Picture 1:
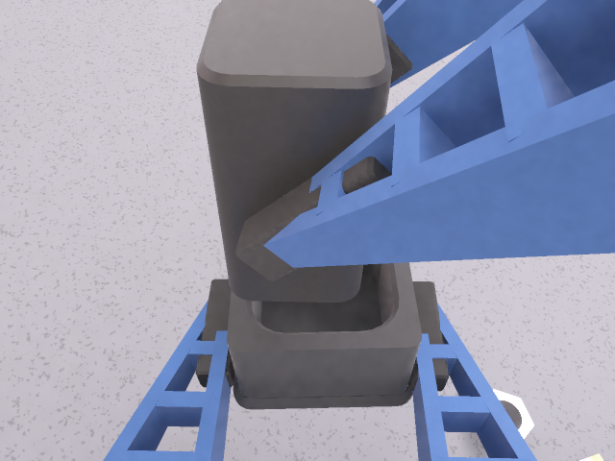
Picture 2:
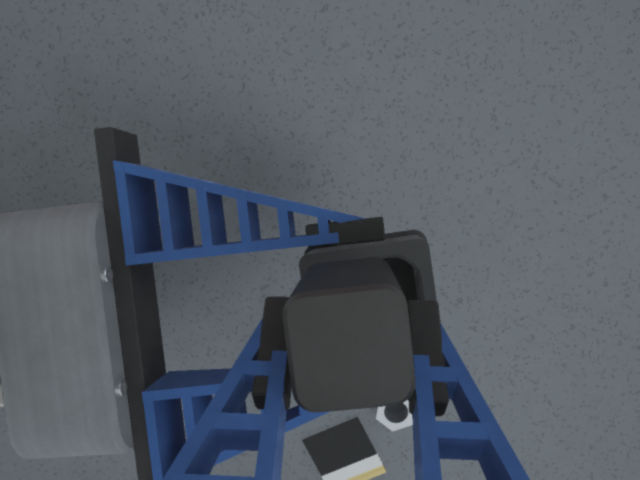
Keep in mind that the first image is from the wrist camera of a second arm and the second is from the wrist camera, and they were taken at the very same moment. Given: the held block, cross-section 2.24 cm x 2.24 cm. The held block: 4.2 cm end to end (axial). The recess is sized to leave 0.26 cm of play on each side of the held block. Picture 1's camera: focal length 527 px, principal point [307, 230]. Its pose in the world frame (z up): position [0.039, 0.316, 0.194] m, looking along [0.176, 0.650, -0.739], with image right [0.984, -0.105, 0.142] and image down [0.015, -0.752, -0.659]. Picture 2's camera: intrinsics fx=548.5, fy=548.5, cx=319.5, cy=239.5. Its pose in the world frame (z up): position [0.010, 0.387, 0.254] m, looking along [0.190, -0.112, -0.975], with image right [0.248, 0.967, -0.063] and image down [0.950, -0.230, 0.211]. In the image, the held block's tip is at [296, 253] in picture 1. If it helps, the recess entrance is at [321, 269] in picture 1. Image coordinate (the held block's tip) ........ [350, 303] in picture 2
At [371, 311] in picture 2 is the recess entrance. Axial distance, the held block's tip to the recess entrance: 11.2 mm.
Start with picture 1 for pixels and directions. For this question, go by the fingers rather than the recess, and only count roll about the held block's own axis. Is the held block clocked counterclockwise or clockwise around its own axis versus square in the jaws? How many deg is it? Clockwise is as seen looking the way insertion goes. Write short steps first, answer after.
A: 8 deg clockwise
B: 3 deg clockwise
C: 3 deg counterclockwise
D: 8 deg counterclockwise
Across its tip, its midline runs from [239, 252] to [353, 254]
Square in the fingers, that would run from [240, 246] to [352, 260]
So it's rolled about 8° counterclockwise
Answer: D
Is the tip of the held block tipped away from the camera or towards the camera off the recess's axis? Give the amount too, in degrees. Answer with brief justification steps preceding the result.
Tip at [296, 253]
30 mm back along its center line: [296, 114]
If it were straight, that would be at [289, 118]
The difference has a component of 4.9 px away from the camera
At about 4.45 px/mm, that's 4.9 / 4.45 = 1.1 mm
Its tail end leans asin(1.1 / 30) = 2° that way, so its tip points towards the camera
Answer: towards, 2 deg
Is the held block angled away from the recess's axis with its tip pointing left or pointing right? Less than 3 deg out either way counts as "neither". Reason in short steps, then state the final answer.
Tip at [296, 253]
30 mm back along its center line: [296, 114]
If it were straight, that would be at [289, 118]
The difference has a component of 7.2 px right
At about 7.22 px/mm, that's 7.2 / 7.22 = 1.0 mm
Its tail end leans asin(1.0 / 30) = 2° that way, so its tip points left
Answer: neither
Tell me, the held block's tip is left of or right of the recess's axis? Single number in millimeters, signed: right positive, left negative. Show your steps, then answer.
Tip at [296, 253], recess at [321, 269]
Gap along the axis ≈ 11.2 mm
Pushed straight in, it lands at [298, 288]
Its miss has a component of 23.8 px left
Scale that way ≈ 5.0 px/mm
Offset = 23.8 / 5.0 = 4.8 mm
Answer: -4.8
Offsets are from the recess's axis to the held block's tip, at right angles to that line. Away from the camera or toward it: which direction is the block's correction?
Away from the camera.
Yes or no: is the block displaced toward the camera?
Yes
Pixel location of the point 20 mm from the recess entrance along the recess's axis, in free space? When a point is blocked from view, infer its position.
[321, 200]
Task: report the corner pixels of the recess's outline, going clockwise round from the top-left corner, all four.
[256, 220], [382, 217], [398, 327], [249, 331]
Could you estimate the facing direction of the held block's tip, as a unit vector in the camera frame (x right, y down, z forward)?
[-0.02, 0.68, 0.73]
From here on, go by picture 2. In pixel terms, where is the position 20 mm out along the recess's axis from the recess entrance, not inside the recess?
[370, 326]
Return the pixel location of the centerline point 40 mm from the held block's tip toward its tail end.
[349, 347]
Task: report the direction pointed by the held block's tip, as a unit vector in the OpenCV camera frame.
[0.06, -0.09, 0.99]
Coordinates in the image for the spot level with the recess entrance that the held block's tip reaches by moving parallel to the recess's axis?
[352, 296]
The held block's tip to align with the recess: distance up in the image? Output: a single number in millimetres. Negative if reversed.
-4.0
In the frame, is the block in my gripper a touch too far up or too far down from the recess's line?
up
